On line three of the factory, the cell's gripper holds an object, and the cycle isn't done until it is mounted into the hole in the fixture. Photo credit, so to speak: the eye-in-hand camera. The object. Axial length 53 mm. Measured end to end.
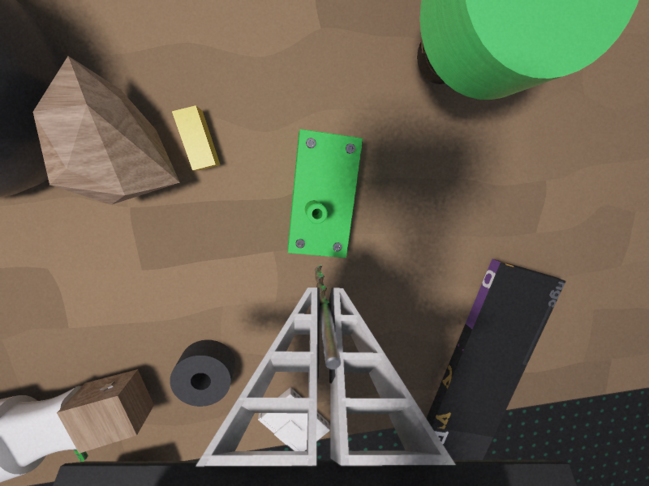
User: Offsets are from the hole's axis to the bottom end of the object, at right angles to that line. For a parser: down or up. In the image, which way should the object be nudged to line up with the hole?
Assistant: up
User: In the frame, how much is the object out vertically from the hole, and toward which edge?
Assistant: 20.1 mm, toward the bottom edge
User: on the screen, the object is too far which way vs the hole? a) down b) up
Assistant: a
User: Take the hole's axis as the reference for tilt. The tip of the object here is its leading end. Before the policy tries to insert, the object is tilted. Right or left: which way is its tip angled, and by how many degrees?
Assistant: Right, 2 degrees
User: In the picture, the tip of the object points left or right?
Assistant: right
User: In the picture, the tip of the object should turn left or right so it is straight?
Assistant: left
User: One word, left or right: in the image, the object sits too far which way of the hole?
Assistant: left
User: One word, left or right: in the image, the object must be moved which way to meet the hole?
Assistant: right
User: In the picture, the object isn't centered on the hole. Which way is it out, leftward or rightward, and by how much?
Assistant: Leftward, 0.7 mm
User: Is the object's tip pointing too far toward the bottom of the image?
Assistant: No
